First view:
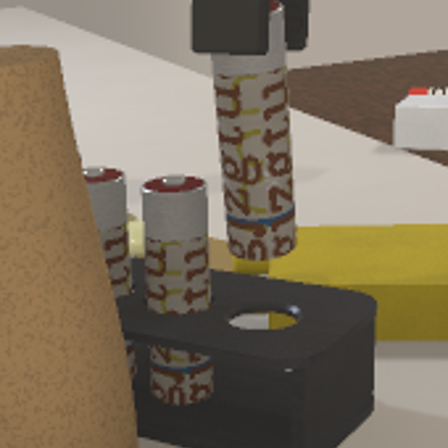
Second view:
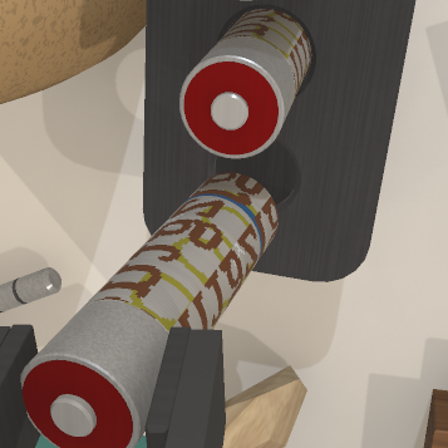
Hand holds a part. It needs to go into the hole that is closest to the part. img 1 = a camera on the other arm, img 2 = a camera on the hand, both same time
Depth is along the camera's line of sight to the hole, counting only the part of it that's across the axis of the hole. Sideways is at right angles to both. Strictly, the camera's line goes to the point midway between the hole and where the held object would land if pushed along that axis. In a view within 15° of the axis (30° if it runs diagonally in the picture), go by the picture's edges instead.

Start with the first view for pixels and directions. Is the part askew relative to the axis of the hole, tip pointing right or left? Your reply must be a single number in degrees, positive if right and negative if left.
3.2

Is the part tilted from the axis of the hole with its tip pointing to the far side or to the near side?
far side
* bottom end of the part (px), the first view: (262, 246)
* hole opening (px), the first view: (263, 315)
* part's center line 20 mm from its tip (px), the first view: (255, 157)
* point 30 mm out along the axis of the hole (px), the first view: (261, 179)
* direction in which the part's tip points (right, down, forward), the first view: [0.14, 0.86, 0.49]
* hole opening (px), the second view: (254, 175)
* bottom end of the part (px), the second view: (236, 213)
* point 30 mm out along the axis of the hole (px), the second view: (215, 257)
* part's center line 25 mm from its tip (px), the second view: (173, 291)
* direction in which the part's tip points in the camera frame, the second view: [0.30, -0.45, 0.84]
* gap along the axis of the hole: 15.5 mm
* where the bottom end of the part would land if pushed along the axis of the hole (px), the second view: (254, 175)
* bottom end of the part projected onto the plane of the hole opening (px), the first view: (263, 315)

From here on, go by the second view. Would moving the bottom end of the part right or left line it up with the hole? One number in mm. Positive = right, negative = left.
0.0
